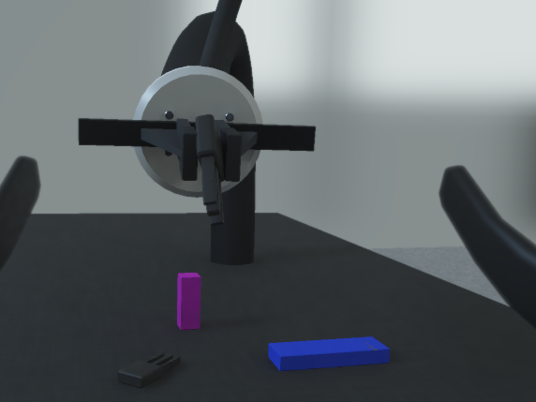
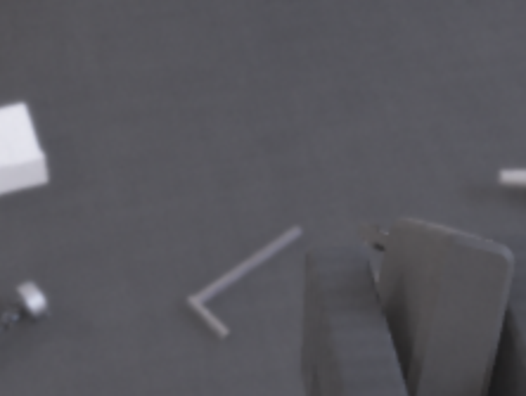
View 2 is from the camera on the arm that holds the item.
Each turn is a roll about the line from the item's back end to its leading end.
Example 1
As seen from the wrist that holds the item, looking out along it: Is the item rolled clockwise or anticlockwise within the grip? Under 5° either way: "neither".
clockwise
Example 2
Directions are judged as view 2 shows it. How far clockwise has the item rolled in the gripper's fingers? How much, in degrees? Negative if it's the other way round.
17
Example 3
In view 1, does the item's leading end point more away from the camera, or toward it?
toward
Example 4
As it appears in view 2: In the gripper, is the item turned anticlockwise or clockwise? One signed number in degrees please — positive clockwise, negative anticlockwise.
17
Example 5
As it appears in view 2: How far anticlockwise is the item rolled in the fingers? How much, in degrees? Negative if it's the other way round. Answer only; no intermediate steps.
-17
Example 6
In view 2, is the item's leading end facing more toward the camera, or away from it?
away
